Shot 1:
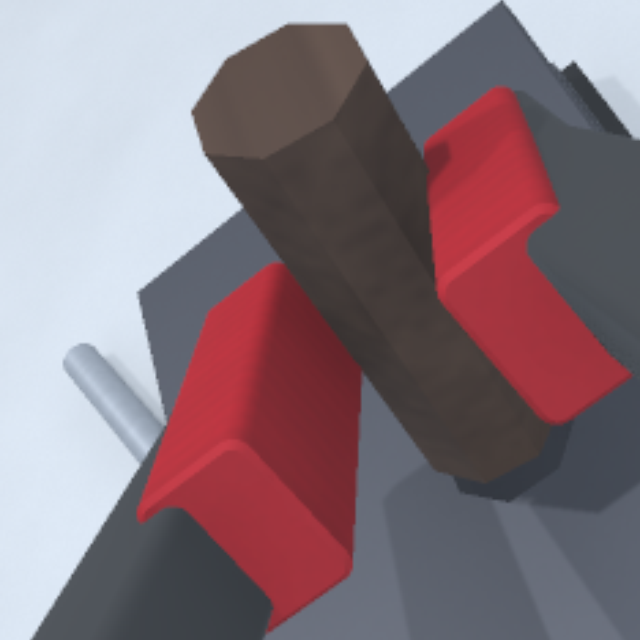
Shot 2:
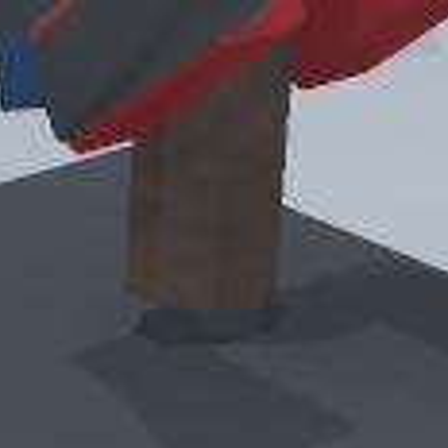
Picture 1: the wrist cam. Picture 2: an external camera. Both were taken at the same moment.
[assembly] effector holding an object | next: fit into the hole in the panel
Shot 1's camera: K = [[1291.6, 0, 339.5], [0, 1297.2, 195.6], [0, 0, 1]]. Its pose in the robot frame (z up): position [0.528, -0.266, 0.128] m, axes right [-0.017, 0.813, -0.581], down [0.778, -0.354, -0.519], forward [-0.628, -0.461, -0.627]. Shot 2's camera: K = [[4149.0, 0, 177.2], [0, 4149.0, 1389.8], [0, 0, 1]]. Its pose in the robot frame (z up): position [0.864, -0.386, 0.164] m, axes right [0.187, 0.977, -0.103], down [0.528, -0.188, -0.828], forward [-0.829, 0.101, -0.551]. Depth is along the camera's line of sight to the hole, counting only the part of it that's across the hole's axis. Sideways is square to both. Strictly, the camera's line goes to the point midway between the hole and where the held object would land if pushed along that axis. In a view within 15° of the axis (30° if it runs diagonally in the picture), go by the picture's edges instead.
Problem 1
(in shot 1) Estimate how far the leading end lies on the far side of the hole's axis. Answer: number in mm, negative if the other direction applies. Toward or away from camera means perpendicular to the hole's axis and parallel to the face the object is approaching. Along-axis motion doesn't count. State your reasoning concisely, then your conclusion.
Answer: Shot 1: leading end at (487, 415), hole at (506, 429)
Shot 2: leading end at (199, 293), hole at (210, 319)
Let g be the gap along the axis, d the offset away from shot 1's camera, and s the offset downward in shot 1
s ≈ 0.2 mm
In shot 1 it looks 2.3 mm out along the axis: 0.63 g + 0.78 d = 2.3
In shot 2 it looks 2.6 mm out along the axis: 0.94 g + 0.21 d - 0.25 s = 2.6
Solving: g = 2.6 mm, d = 0.8 mm
Answer: 0.8
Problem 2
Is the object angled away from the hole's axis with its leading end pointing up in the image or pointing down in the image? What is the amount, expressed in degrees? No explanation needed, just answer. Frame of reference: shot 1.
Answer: Down, 11°
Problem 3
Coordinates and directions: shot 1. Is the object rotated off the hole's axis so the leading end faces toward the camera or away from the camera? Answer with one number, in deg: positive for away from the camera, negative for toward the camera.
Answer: 3
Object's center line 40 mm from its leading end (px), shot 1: (317, 151)
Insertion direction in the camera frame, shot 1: [0.58, 0.52, 0.63]
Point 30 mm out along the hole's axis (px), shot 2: (179, 17)
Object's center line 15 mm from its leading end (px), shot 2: (209, 139)
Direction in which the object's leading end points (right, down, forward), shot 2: [-0.06, 0.89, 0.45]
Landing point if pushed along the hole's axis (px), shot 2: (202, 319)
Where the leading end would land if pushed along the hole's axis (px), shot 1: (500, 426)
